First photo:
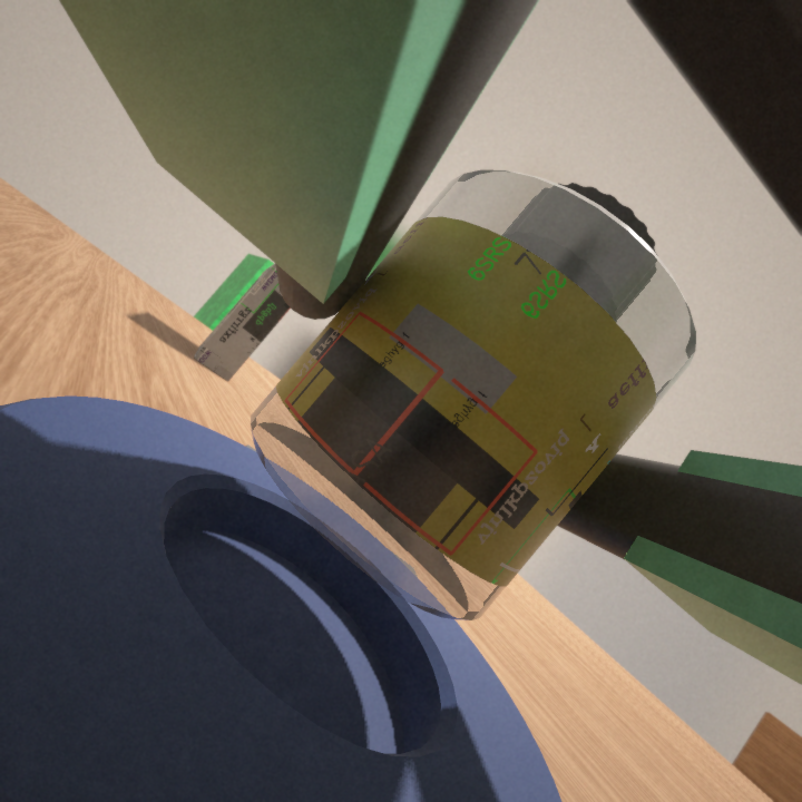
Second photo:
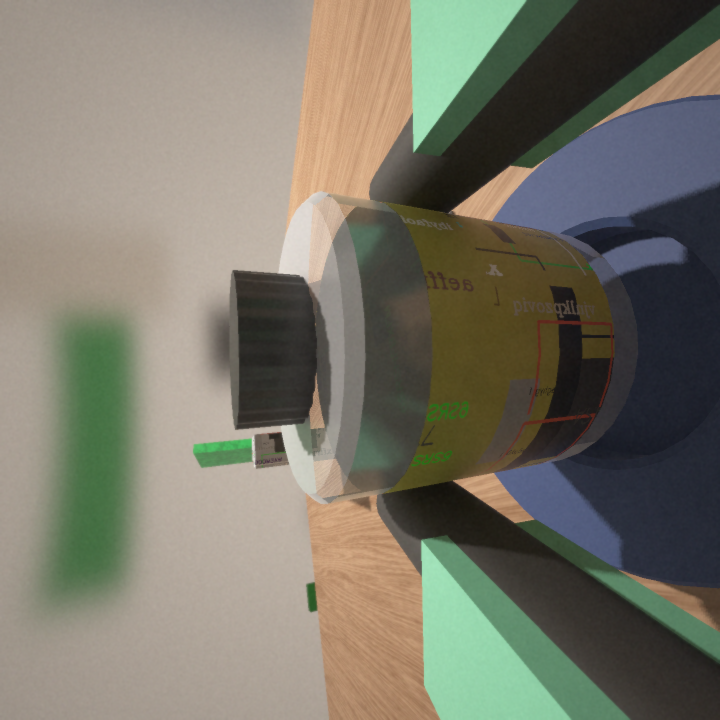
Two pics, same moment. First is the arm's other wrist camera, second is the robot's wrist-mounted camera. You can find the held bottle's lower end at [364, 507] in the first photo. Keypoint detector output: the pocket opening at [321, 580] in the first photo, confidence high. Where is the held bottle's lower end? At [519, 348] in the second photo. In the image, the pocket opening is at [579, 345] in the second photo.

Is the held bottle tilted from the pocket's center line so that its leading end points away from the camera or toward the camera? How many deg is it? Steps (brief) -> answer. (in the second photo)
Leading end at [519, 348]
50 mm back along its center line: [344, 349]
If it were straight, that would be at [339, 353]
The difference has a component of 4.5 px toward the camera
At about 1.27 px/mm, that's 4.5 / 1.27 = 3.5 mm
Its rear end leans asin(3.5 / 50) = 4° that way, so its leading end points away from the camera
Final answer: Away, 4 degrees
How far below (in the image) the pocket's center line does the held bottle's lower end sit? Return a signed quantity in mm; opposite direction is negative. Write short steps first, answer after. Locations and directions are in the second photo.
Leading end at [519, 348], pocket at [579, 345]
Gap along the axis ≈ 14.6 mm
Pushed straight in, it lands at [561, 347]
Its miss has a component of 1.4 px down in the image
Scale that way ≈ 3.66 px/mm
Offset = 1.4 / 3.66 = 0.4 mm
Final answer: 0.4
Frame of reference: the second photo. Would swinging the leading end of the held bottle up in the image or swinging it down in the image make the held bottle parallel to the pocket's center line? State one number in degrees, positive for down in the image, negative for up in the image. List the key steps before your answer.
Leading end at [519, 348]
50 mm back along its center line: [344, 349]
If it were straight, that would be at [339, 353]
The difference has a component of 3.2 px up in the image
At about 4.63 px/mm, that's 3.2 / 4.63 = 0.7 mm
Its rear end leans asin(0.7 / 50) = 1° that way, so its leading end points down in the image
Final answer: -1
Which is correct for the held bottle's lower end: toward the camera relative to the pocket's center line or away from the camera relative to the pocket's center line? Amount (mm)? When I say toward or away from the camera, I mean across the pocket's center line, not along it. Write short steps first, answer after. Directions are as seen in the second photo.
The second photo: leading end at [519, 348], pocket at [579, 345]
The first photo: leading end at [364, 507], pocket at [321, 580]
Let g be the gap along the axis, d the offset away from the second photo's camera, and s the offset downward in the second photo
s ≈ 0.4 mm
In the second photo it looks 13.5 mm out along the axis: 0.63 g + 0.78 d = 13.5
In the first photo it looks 15.5 mm out along the axis: 0.93 g + 0.34 d - 0.12 s = 15.5
Solving: g = 14.7 mm, d = 5.4 mm
Final answer: Away, 5.4 mm
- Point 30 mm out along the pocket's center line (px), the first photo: [419, 455]
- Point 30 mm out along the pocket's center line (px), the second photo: [485, 347]
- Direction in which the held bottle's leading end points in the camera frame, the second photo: [0.92, -0.02, 0.39]
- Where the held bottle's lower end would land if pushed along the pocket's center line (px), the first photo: [319, 565]
